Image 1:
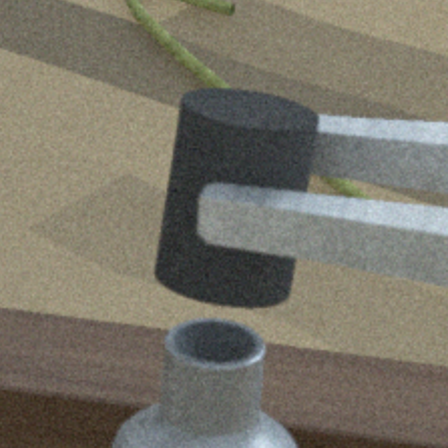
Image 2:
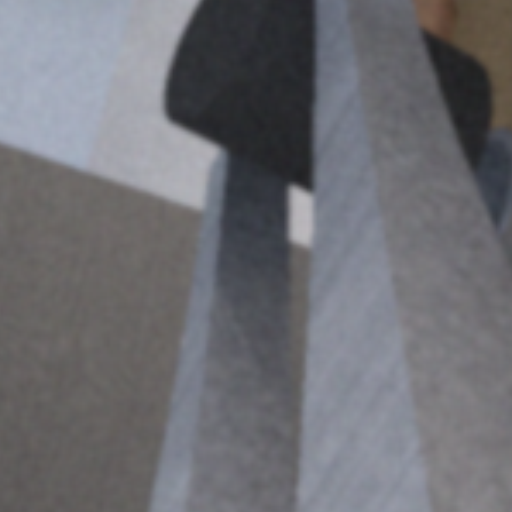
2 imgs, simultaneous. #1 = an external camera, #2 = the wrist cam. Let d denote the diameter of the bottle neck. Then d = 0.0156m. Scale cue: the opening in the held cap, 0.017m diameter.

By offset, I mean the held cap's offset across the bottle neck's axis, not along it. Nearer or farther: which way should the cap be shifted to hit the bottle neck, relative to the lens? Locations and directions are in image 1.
Nearer
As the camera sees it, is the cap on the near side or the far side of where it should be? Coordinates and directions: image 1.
the far side
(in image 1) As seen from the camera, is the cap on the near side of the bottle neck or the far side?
far
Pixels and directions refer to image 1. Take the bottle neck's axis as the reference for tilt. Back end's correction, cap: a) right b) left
b
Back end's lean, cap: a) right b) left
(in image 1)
a
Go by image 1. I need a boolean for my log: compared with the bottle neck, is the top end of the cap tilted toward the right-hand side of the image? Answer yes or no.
yes
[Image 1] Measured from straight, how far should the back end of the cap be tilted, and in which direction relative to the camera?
10°, toward the camera
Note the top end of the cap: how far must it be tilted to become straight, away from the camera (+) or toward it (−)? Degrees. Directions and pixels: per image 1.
-10°
